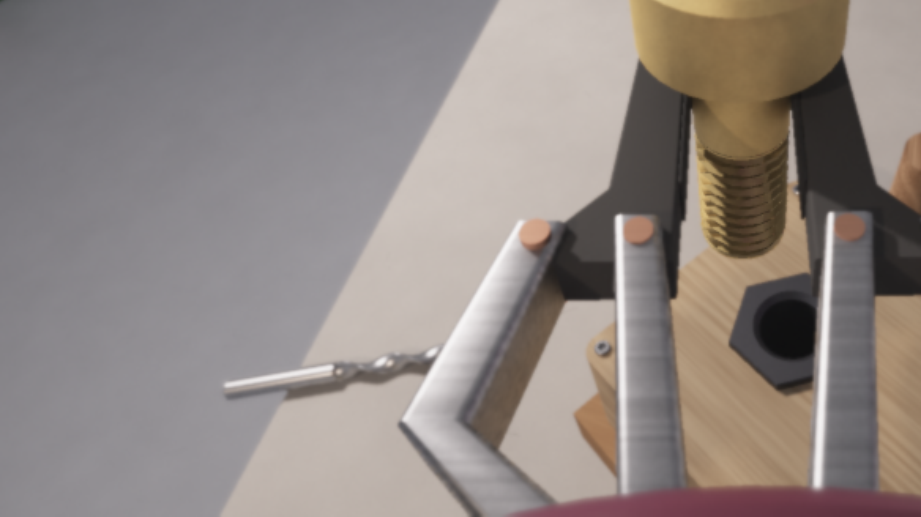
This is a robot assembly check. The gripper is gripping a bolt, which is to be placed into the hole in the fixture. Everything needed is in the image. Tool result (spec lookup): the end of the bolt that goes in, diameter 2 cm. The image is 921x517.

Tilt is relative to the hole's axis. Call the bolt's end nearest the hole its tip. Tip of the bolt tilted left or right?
Left
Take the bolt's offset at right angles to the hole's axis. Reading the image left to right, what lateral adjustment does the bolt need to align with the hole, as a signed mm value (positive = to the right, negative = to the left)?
+13 mm
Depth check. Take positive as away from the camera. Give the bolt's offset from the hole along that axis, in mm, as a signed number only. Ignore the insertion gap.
-21
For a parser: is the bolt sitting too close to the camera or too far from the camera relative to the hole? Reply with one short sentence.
It is too close to the camera.
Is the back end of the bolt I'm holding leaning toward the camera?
Yes.
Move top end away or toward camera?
away
